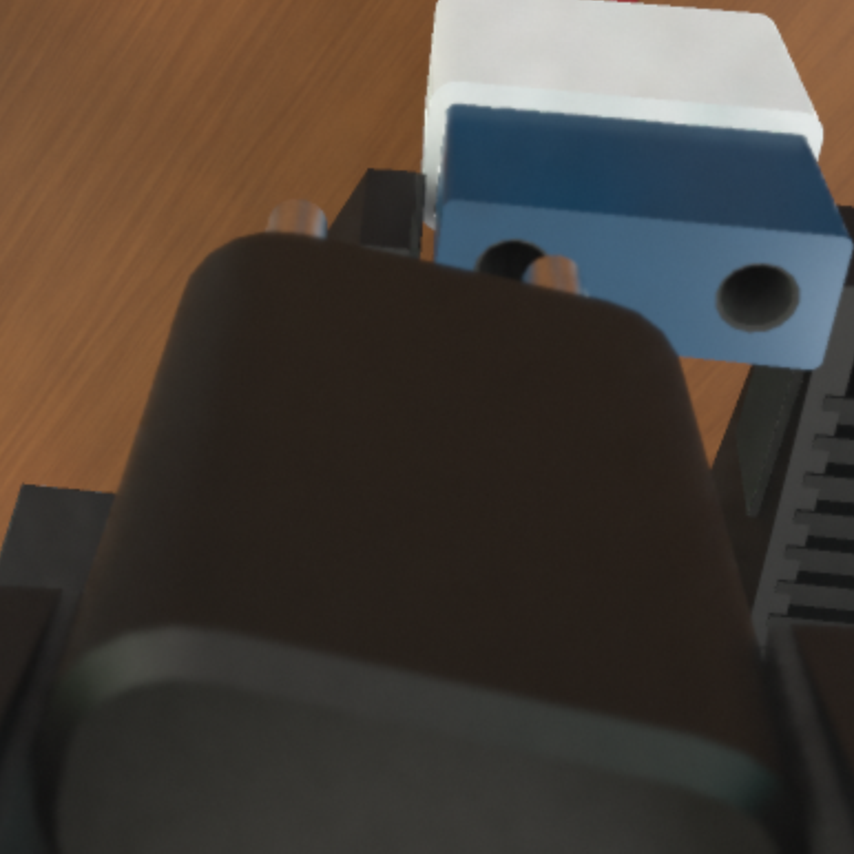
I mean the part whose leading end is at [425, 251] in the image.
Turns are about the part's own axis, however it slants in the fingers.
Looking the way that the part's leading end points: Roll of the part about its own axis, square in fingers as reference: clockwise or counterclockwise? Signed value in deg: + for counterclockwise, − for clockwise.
-12

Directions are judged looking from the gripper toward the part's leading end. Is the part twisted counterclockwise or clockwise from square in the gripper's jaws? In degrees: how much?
12° clockwise
